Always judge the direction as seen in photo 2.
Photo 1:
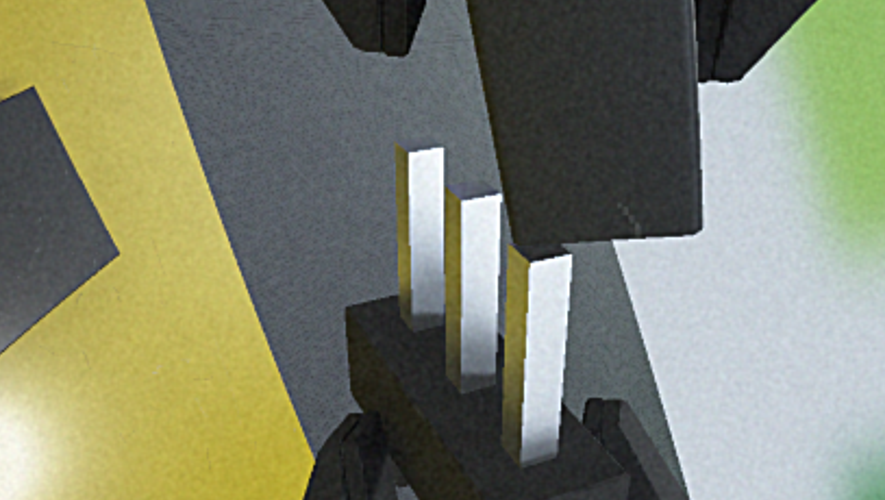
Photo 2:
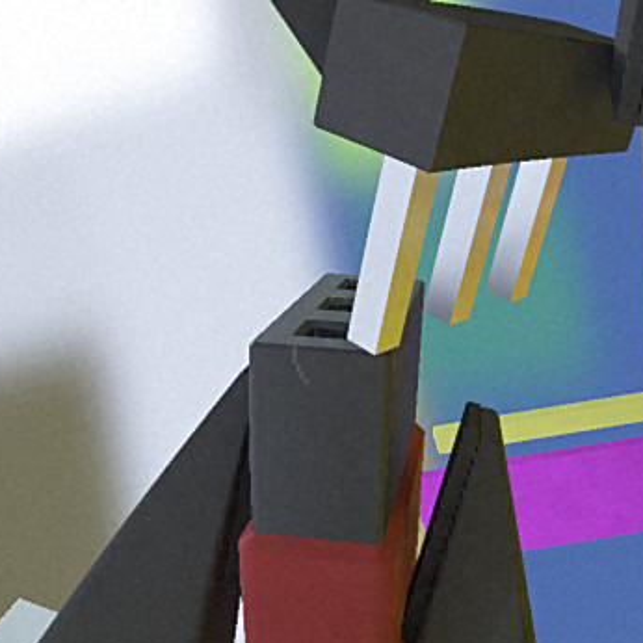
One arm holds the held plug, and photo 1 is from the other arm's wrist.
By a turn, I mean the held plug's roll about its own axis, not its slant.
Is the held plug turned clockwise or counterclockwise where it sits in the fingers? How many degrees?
32.7° clockwise
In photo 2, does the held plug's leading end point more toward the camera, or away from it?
away
